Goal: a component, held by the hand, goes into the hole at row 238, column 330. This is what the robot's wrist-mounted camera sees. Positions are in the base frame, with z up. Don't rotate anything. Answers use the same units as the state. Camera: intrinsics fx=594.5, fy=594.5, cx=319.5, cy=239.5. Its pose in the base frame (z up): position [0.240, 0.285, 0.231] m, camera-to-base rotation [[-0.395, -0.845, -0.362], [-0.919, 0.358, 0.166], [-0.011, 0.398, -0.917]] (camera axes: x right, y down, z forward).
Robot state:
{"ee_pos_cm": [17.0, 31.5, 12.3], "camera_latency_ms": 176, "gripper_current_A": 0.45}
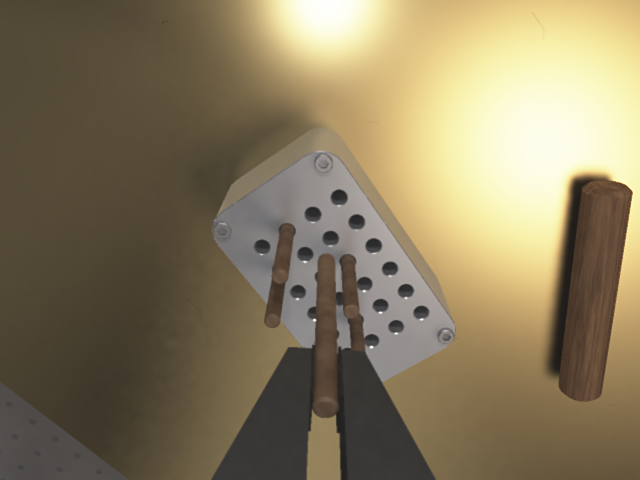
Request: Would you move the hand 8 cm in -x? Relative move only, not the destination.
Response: [-8.0, 0.0, 0.0]
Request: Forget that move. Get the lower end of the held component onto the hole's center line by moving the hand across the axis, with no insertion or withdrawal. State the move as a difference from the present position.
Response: [-1.0, 0.3, 0.0]
